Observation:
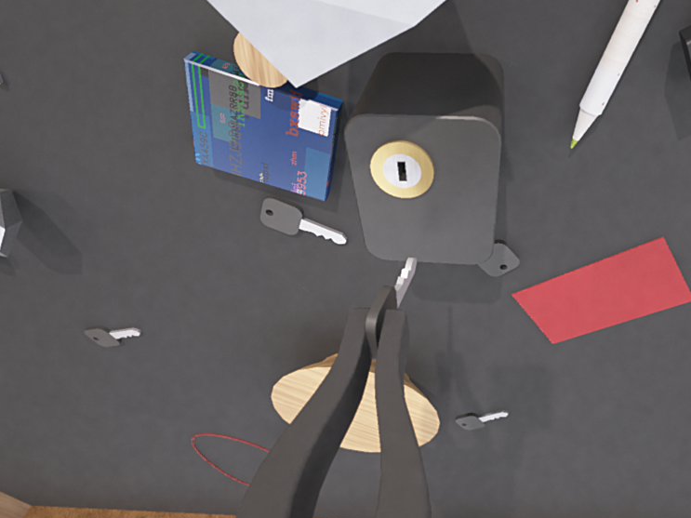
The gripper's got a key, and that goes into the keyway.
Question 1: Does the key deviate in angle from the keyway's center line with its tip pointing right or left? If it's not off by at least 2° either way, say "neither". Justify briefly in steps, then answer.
Tip at [413, 260]
30 mm back along its center line: [387, 313]
If it were straight, that would be at [400, 321]
The difference has a component of 14.3 px left
At about 3.03 px/mm, that's 14.3 / 3.03 = 4.7 mm
Its rear end leans asin(4.7 / 30) = 9° that way, so its tip points right
Final answer: Right
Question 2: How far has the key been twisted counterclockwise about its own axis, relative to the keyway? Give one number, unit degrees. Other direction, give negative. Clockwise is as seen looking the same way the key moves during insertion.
0
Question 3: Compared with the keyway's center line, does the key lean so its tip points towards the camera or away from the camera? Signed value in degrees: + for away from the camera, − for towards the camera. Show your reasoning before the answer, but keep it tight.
If it were straight, the key would be seen about 44° from end-on
It's seen about 40° from end-on
Its rear end leans 44 - 40 = 4° towards the camera, so its tip points away from the camera
Final answer: +4
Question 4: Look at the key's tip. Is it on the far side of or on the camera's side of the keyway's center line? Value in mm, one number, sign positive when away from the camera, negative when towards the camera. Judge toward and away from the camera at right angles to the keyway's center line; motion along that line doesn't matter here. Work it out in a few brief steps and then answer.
Tip at [413, 260], keyway at [402, 171]
Gap along the axis ≈ 7.1 mm
Pushed straight in, it lands at [416, 247]
Its miss has a component of 69.6 px away from the camera
Scale that way ≈ 2.19 px/mm
Offset = 69.6 / 2.19 = 31.8 mm
Final answer: +31.8
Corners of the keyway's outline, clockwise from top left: [396, 161], [405, 161], [407, 181], [398, 181]
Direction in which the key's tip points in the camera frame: [0.23, -0.63, 0.74]
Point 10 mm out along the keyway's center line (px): [396, 188]
